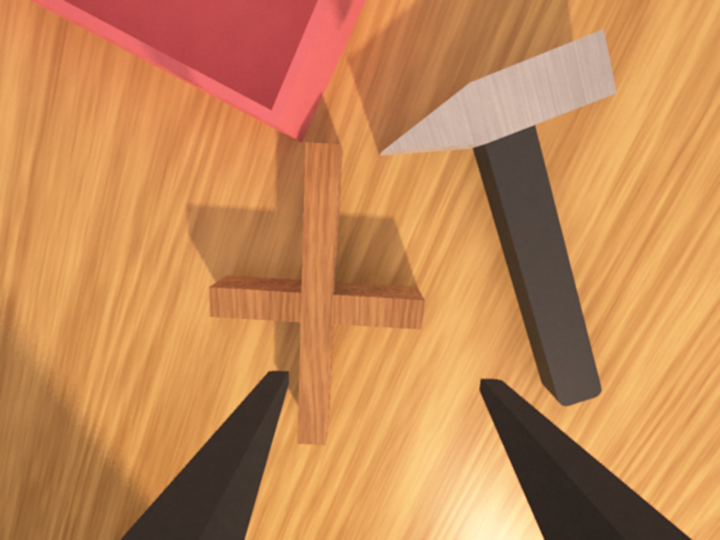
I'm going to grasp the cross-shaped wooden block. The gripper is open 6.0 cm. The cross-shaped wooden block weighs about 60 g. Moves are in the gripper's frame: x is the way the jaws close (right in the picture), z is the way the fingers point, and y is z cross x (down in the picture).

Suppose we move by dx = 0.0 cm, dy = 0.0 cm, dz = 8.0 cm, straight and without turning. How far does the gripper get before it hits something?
About 7.4 cm

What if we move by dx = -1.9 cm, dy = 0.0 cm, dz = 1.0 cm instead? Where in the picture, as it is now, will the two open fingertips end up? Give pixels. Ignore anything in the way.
[239, 360] and [416, 366]

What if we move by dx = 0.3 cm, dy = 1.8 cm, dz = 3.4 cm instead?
[311, 374] and [456, 380]

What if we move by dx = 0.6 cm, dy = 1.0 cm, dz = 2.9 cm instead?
[317, 362] and [468, 368]

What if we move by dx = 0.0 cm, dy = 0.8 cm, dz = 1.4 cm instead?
[296, 377] and [464, 383]
